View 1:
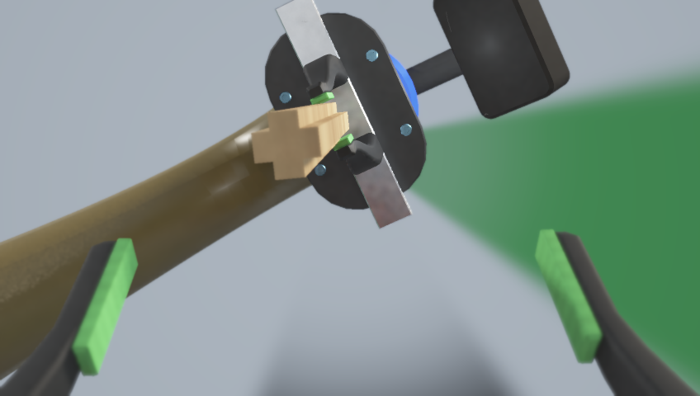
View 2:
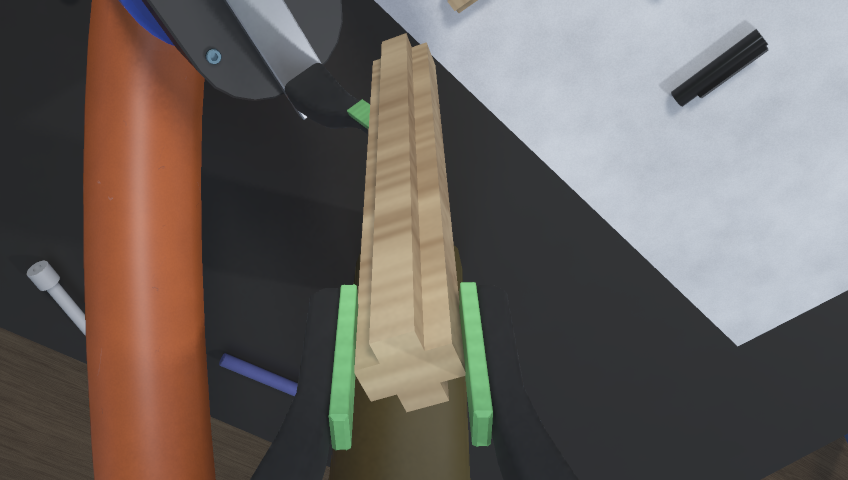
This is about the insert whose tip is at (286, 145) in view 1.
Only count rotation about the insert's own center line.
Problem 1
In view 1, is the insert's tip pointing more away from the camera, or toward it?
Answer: toward
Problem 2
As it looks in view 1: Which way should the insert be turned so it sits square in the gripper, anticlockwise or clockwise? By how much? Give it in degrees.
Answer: 19.6° anticlockwise
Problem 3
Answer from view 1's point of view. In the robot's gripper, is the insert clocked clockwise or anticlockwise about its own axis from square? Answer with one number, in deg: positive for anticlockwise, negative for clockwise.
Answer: -19.6
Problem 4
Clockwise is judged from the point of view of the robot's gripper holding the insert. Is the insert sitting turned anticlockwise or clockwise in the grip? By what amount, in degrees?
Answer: 19.6° anticlockwise
